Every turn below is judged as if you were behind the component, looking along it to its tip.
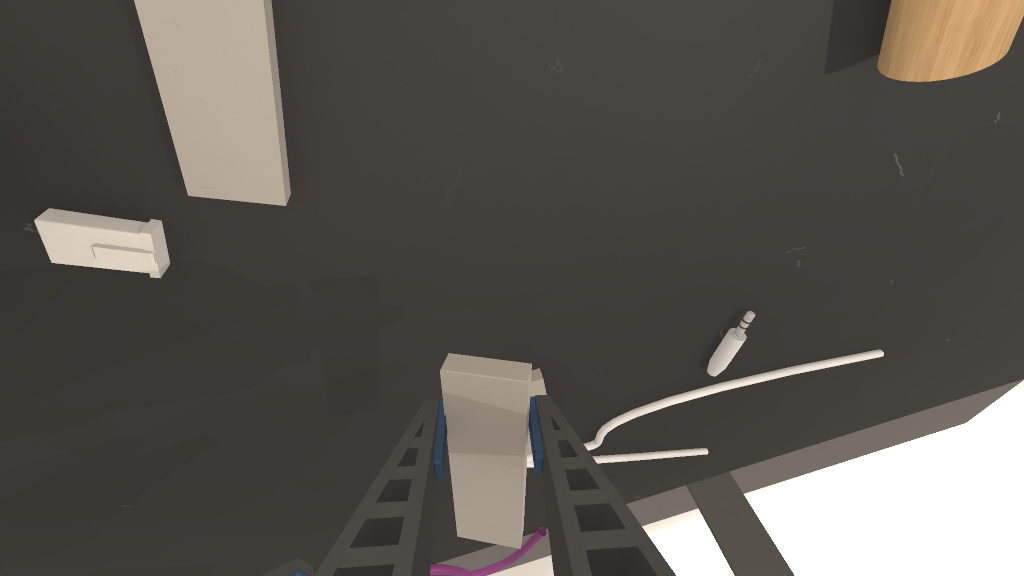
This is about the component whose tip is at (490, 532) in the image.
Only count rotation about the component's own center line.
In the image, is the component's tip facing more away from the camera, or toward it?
away

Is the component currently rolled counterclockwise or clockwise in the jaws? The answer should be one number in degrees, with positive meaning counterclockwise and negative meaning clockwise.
-14

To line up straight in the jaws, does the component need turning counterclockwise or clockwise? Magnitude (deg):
counterclockwise, 14°
